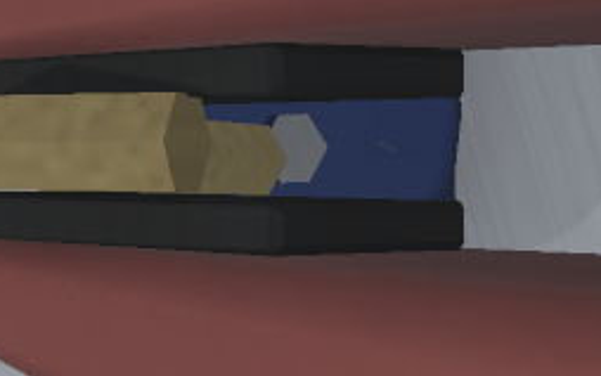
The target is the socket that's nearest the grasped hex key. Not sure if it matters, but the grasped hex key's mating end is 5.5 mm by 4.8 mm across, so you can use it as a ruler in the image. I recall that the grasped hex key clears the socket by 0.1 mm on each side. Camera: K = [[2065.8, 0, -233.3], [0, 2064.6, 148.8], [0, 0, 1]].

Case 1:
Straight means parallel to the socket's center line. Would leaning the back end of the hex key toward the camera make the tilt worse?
No
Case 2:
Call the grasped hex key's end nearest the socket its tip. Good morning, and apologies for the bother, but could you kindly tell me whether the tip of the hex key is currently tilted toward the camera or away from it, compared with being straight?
Toward
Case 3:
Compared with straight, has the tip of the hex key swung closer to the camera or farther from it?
closer
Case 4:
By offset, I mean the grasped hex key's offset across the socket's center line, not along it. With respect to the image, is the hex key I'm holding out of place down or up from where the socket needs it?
down
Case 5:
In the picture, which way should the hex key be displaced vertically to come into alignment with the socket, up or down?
Up
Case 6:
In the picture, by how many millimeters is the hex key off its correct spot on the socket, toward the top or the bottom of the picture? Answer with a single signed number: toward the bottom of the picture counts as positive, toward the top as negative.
+1 mm
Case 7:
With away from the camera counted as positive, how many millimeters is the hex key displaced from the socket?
-1 mm
